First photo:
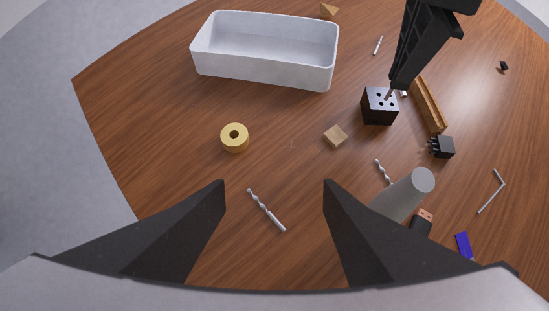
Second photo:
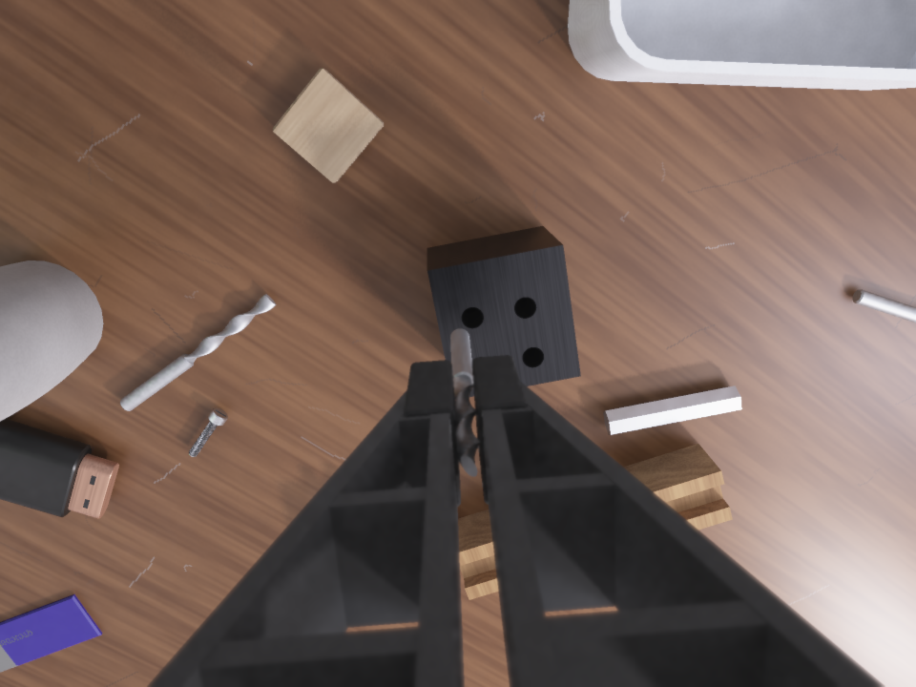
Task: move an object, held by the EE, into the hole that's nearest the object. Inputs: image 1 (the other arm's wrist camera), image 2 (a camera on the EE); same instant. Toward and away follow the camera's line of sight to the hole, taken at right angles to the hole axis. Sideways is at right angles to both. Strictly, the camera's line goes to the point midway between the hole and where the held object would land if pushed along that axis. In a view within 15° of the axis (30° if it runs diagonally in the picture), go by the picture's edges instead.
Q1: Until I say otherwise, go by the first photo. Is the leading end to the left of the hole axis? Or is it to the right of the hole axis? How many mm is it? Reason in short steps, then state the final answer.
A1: Leading end at [385, 99], hole at [381, 103]
Gap along the axis ≈ 13.2 mm
Pushed straight in, it lands at [382, 106]
Its miss has a component of 2.0 px to the right
Scale that way ≈ 0.82 px/mm
Offset = 2.0 / 0.82 = 2.4 mm
Final answer: 2.4 mm right

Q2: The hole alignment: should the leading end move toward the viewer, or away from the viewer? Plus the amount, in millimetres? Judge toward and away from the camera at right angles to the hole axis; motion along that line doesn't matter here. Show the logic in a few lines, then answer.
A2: The first photo: leading end at [385, 99], hole at [381, 103]
The second photo: leading end at [459, 336], hole at [472, 317]
Let g be the gap along the axis, d the offset away from the first photo's camera, and s the offset to the right in the first photo
s ≈ 2.5 mm
In the first photo it looks 6.6 mm out along the axis: 0.69 g + 0.72 d = 6.6
In the second photo it looks -4.2 mm across the axis (right is positive): 0.82 d - 0.57 s = -4.2
Solving: g = 13.1 mm, d = -3.4 mm
Final answer: 3.4 mm away

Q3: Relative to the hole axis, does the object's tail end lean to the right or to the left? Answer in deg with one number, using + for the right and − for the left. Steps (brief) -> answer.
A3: Leading end at [385, 99]
10 mm back along its center line: [388, 94]
If it were straight, that would be at [388, 94]
The difference has a component of 0.5 px to the right
At about 0.87 px/mm, that's 0.5 / 0.87 = 0.6 mm
Its tail end leans asin(0.6 / 10) = 3° that way, so its leading end points to the left
Final answer: 3
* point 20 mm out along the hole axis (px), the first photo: [386, 93]
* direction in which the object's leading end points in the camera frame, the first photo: [-0.04, 0.43, 0.90]
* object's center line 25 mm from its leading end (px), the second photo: [462, 377]
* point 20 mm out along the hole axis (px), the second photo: [478, 341]
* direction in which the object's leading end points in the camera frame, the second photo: [-0.03, -0.37, 0.93]
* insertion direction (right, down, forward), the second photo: [-0.05, -0.31, 0.95]
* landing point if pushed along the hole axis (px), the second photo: [457, 321]

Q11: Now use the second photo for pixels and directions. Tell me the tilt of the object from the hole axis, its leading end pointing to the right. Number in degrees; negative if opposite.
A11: 2

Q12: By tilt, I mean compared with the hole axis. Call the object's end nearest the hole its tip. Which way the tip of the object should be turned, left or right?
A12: It should be turned to the left.
